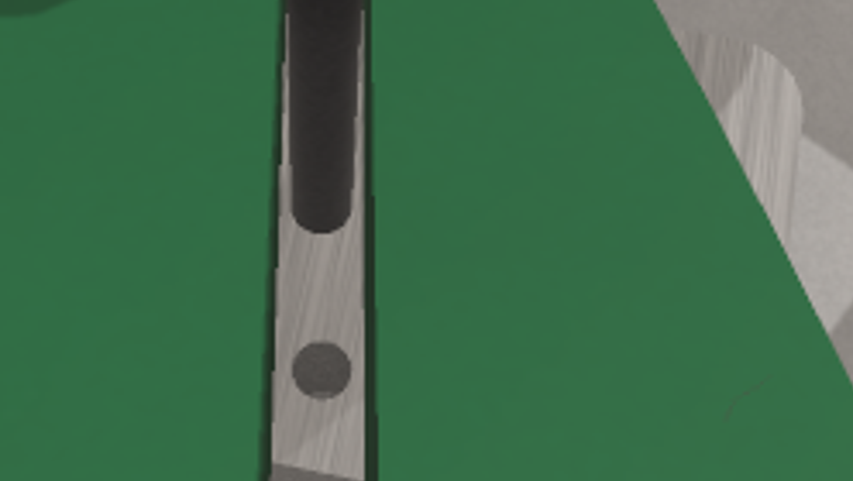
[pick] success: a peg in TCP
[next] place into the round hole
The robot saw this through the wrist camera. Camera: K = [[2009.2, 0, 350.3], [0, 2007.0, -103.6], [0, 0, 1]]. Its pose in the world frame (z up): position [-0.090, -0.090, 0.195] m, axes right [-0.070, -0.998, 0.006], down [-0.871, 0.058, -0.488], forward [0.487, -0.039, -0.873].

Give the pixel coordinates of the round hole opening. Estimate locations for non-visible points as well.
(321, 370)
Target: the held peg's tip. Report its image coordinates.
(321, 208)
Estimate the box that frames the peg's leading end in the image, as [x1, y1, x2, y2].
[299, 187, 343, 229]
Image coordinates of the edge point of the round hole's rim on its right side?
(351, 369)
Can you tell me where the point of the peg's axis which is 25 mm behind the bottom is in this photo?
(323, 40)
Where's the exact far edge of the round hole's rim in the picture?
(321, 341)
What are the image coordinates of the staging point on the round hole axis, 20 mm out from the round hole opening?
(320, 299)
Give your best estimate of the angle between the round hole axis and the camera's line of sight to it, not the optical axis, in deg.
16°
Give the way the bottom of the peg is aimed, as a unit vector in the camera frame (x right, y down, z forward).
[-0.02, 0.52, 0.85]
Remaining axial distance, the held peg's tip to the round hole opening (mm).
44.4 mm
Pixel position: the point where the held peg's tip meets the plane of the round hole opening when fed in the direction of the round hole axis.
(325, 386)
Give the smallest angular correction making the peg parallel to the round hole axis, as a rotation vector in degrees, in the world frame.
[-1, -2, 0]
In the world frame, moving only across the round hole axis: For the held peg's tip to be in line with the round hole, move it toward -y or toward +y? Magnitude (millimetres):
+y, 0.2 mm
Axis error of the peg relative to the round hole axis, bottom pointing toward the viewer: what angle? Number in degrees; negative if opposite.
2
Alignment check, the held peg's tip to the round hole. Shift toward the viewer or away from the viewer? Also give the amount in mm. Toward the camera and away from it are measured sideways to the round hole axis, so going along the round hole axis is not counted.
Away, 1.4 mm
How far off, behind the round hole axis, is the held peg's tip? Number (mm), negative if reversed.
-1.4
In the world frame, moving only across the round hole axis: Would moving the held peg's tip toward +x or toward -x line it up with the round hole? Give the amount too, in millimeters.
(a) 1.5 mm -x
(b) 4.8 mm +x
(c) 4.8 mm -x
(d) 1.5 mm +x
d
